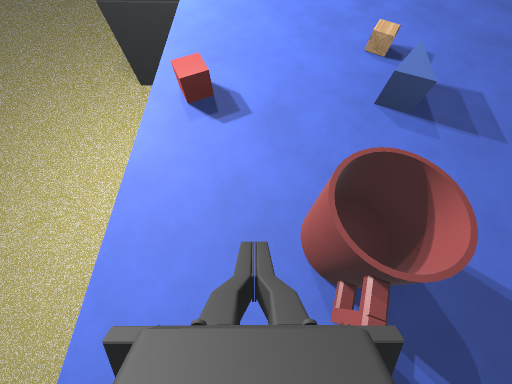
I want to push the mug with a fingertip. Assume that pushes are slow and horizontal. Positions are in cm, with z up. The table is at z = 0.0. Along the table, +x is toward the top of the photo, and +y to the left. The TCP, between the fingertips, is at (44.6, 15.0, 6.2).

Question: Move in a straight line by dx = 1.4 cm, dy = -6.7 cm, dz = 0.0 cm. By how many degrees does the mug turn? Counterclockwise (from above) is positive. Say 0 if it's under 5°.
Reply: 0
